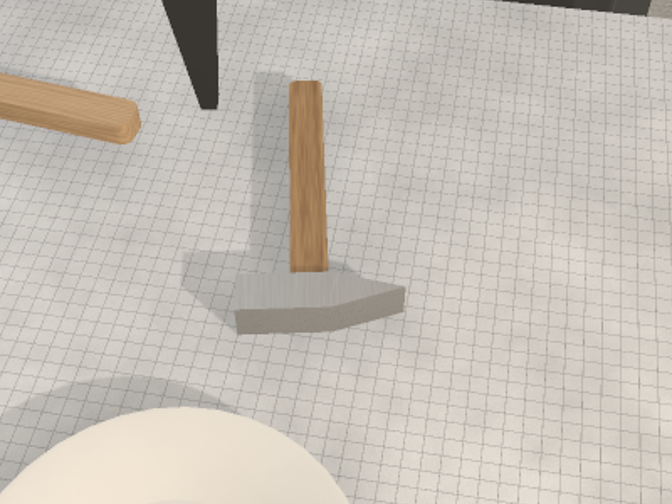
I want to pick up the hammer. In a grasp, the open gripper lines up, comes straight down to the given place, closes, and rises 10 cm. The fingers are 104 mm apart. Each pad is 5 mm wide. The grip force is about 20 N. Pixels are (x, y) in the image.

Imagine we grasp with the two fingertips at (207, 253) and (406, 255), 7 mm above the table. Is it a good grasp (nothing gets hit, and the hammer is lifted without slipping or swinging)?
Yes
